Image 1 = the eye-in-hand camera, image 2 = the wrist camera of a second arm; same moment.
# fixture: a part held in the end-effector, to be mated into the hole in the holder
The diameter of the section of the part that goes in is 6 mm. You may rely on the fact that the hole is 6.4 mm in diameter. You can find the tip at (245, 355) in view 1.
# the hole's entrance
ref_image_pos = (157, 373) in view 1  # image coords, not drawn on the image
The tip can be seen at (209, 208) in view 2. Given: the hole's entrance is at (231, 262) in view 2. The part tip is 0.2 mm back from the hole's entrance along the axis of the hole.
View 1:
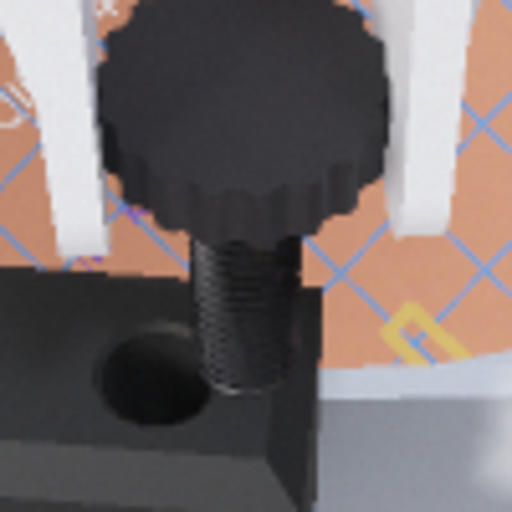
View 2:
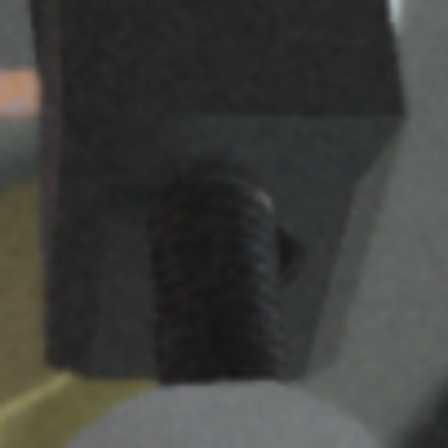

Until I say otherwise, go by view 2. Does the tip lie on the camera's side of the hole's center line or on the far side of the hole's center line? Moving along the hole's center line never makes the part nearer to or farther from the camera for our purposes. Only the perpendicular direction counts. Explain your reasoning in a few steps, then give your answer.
View 2: tip at (209, 208), hole at (231, 262)
View 1: tip at (245, 355), hole at (157, 373)
Let g be the gap along the axis, d the offset away from view 2's camera, and s the offset to the right in view 2
s ≈ -0.8 mm
In view 2 it looks -2.5 mm out along the axis: 0.84 g + 0.54 d = -2.5
In view 1 it looks 4.9 mm across the axis (right is positive): -1.0 d - 0.01 s = 4.9
Solving: g = 0.2 mm, d = -4.9 mm
Answer: Camera's side
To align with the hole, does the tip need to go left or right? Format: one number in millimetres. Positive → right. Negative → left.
0.8
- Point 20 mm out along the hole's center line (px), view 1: (143, 138)
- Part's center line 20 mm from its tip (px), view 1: (243, 118)
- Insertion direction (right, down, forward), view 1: [-0.02, 0.56, 0.83]
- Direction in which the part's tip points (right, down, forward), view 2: [-0.06, -0.81, 0.58]
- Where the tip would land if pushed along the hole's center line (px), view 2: (208, 206)
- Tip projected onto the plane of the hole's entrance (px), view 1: (245, 357)
